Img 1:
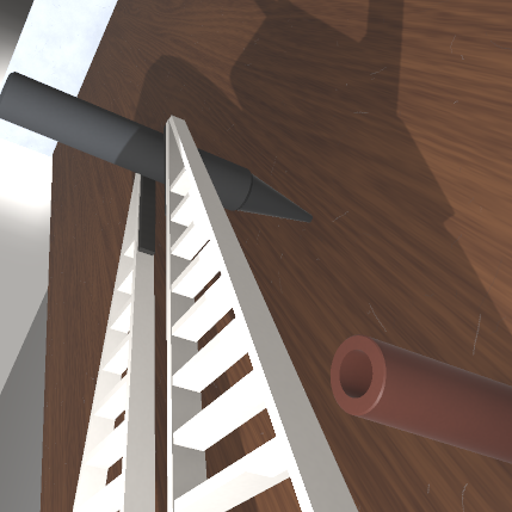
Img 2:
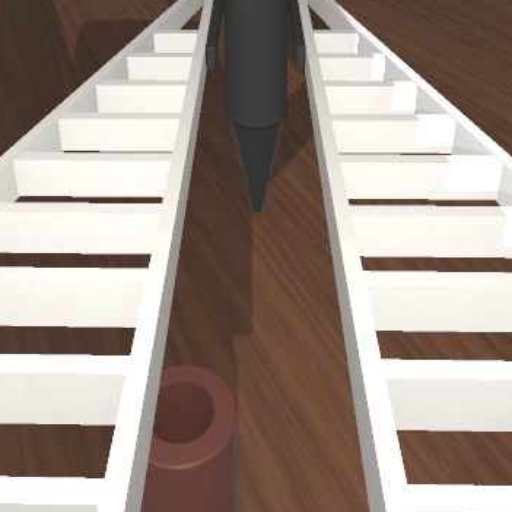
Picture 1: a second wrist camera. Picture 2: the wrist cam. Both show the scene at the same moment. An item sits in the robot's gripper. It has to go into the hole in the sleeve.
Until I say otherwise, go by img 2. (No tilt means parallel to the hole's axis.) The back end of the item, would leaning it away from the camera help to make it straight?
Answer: No
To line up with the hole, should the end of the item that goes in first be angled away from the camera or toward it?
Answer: away
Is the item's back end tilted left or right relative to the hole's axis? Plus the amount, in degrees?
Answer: 0°
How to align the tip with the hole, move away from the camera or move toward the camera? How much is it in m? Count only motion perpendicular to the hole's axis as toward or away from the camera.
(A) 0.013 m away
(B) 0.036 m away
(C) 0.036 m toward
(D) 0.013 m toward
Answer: C
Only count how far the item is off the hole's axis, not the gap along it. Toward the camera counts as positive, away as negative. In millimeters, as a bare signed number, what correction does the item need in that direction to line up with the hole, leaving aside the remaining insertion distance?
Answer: 36
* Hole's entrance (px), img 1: (355, 373)
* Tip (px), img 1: (310, 218)
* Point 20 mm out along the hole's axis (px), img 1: (291, 352)
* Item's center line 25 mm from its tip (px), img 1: (236, 188)
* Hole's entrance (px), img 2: (180, 411)
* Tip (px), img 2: (257, 209)
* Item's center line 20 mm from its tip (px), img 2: (256, 129)
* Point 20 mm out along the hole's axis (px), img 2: (176, 325)
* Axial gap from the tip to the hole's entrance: 0.016 m
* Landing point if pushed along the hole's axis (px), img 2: (257, 266)
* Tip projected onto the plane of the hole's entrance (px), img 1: (353, 235)
